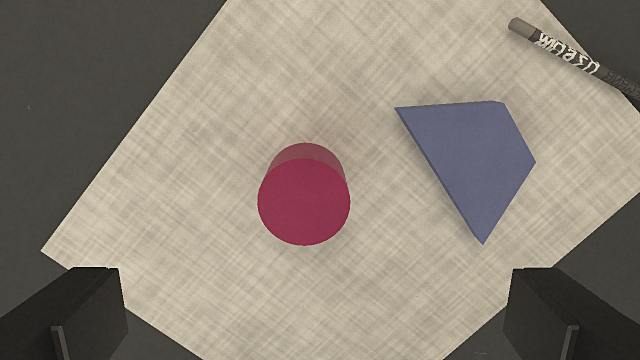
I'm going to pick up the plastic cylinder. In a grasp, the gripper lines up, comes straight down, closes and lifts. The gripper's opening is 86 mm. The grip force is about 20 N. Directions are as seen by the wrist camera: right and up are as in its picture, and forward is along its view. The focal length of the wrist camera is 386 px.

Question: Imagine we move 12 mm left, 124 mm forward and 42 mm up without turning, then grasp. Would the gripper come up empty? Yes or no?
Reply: Yes

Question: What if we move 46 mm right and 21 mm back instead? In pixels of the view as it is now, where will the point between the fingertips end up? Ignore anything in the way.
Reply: (583, 338)

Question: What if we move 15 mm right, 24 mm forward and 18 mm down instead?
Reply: (369, 335)
